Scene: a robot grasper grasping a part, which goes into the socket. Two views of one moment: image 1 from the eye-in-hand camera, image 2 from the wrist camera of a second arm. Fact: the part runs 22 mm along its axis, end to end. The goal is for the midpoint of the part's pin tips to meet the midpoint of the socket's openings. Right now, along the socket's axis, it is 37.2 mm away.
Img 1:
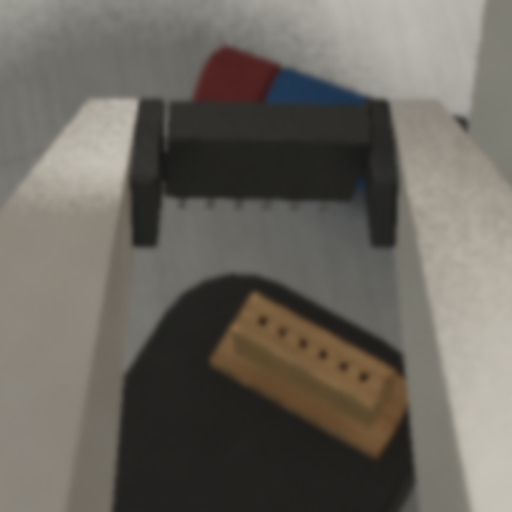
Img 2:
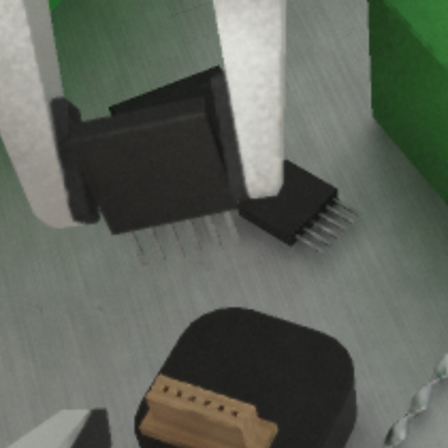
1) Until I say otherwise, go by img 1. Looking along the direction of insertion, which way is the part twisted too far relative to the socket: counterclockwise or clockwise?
counterclockwise
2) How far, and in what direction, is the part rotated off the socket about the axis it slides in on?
31 degrees counterclockwise
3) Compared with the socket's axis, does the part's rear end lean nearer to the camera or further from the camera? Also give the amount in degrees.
6 deg nearer
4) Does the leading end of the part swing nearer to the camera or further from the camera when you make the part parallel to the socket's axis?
nearer
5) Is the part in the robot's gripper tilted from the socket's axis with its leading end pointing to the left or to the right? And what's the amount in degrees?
6 deg left
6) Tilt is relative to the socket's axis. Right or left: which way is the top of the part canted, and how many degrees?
Right, 6 degrees
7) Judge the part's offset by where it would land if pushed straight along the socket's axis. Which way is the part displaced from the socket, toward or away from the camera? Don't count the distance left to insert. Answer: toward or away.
away
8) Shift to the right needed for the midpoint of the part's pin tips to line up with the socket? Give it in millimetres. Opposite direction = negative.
+5
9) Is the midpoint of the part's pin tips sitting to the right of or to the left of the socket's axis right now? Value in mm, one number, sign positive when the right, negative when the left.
-5
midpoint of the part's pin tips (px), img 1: (251, 206)
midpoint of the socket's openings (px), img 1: (313, 348)
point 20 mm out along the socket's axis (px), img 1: (312, 282)
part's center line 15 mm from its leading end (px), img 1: (264, 152)
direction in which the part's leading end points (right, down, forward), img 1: [-0.07, 0.33, 0.94]
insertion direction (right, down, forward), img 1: [0.03, 0.43, 0.90]
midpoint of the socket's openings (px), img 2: (199, 400)
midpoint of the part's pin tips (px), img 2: (191, 254)
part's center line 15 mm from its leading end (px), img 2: (155, 167)
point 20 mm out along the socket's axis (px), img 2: (175, 330)
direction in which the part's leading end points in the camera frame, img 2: [0.13, 0.57, 0.81]
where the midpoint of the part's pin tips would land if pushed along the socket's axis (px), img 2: (232, 400)
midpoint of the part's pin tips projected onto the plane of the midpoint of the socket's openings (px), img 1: (263, 342)
